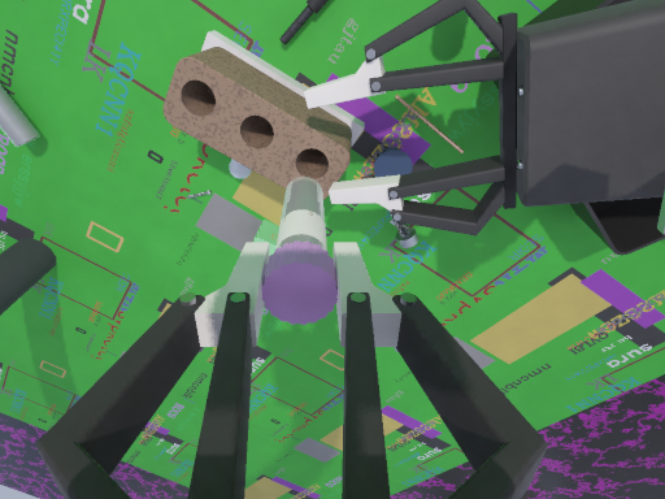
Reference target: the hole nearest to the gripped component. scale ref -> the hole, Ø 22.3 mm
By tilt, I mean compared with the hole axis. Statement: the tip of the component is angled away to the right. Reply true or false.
false
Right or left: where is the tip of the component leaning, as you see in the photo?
left
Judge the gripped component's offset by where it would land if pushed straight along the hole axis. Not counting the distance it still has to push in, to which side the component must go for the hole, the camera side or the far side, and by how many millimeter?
To the camera side, 2 mm.
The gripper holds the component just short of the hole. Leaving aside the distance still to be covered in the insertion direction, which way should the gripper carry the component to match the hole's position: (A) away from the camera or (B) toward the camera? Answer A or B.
B
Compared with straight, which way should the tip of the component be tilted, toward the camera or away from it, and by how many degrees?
Toward the camera, 8°
